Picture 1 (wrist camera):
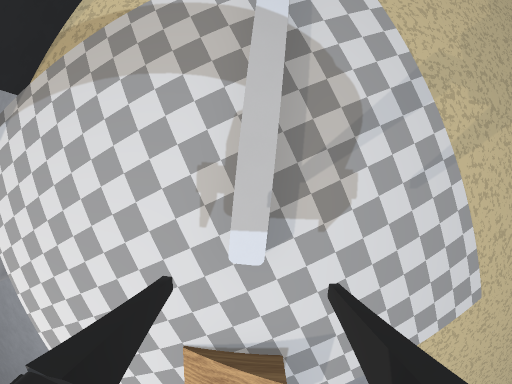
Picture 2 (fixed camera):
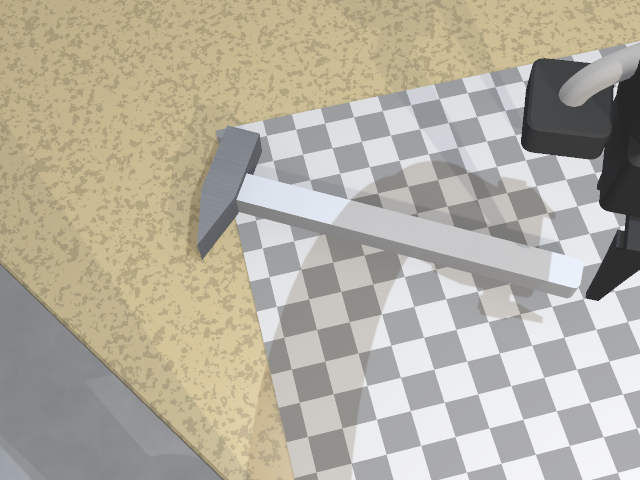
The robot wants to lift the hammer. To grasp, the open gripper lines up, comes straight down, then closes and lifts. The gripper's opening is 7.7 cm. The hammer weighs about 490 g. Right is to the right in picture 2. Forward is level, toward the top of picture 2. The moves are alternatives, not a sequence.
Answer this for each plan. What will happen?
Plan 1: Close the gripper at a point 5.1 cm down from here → It swings in the fingers, since they grip too far from its center of mass.
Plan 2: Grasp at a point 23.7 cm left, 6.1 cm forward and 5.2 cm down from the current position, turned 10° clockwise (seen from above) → It's held firmly, and lifts cleanly.
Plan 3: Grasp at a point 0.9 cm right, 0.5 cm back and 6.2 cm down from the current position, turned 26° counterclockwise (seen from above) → A finger catches its edge, and pushes it aside.
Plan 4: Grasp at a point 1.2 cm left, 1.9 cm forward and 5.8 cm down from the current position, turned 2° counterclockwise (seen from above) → It swings in the fingers, since they grip too far from its center of mass.
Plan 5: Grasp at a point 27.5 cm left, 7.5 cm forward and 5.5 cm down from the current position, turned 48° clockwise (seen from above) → A finger hits the hammer on the way in.
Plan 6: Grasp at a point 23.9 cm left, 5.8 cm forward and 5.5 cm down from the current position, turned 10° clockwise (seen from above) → It's held firmly, and lifts cleanly.
